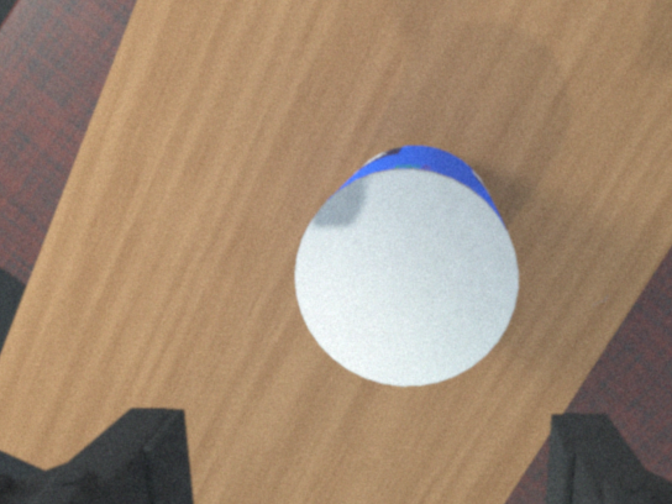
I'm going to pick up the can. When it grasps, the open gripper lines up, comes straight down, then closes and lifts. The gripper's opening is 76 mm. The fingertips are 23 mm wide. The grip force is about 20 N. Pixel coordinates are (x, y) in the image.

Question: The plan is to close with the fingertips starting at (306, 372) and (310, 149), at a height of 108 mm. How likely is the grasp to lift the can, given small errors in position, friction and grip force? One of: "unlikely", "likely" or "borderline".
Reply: unlikely
